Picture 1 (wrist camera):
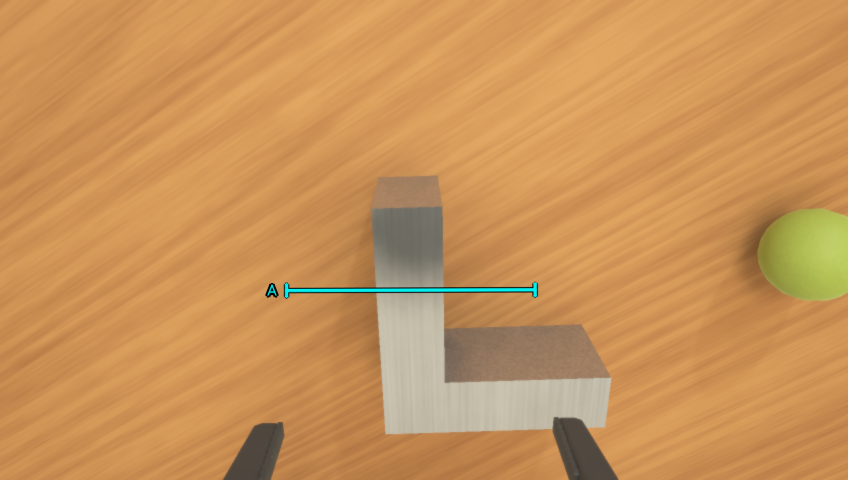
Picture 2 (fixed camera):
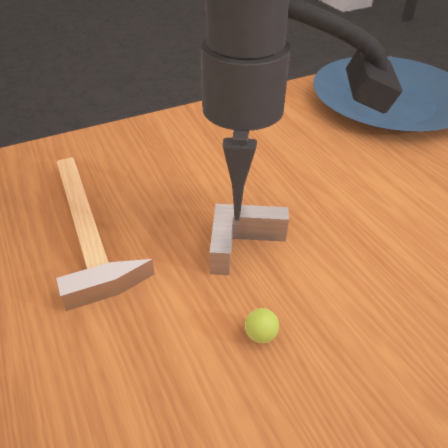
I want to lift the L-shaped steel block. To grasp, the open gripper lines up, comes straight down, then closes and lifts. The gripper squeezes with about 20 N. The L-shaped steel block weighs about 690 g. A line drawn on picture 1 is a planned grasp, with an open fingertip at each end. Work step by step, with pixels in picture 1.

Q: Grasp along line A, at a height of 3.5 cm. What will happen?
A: Open fingertips: [286, 290] and [535, 289]
Way in: clear.
Between the pads: nothing. They close 0.2 cm short of it.
Answer: The fingers miss it, and close on air.
